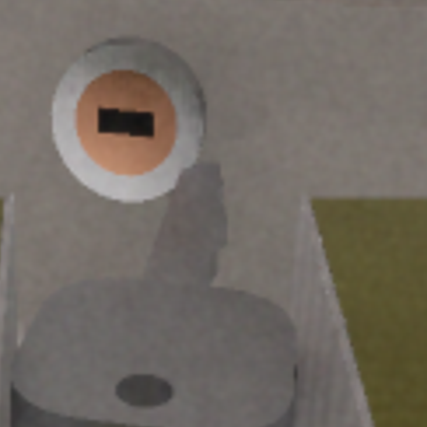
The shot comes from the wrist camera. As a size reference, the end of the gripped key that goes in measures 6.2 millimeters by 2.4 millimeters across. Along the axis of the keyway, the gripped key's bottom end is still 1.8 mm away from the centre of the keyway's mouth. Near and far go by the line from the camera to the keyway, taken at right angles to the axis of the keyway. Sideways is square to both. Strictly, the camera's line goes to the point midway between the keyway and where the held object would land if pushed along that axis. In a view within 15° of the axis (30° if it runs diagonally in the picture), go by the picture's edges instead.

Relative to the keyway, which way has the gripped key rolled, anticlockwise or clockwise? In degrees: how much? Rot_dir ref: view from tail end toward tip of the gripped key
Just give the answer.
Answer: 2.3 degrees anticlockwise
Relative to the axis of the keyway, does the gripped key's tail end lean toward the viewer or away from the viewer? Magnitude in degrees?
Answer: 1.2 degrees away
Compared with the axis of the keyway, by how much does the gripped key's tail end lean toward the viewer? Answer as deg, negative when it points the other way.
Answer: -1.2
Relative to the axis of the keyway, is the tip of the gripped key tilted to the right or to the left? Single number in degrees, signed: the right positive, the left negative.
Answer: -0.9
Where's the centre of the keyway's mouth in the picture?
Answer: (125, 122)
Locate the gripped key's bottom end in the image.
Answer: (211, 173)
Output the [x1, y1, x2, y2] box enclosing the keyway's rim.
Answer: [97, 106, 154, 138]
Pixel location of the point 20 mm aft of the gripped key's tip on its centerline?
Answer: (190, 249)
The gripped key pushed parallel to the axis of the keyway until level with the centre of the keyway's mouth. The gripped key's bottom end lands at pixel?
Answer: (213, 168)
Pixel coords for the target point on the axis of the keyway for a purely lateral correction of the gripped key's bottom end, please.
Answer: (122, 126)
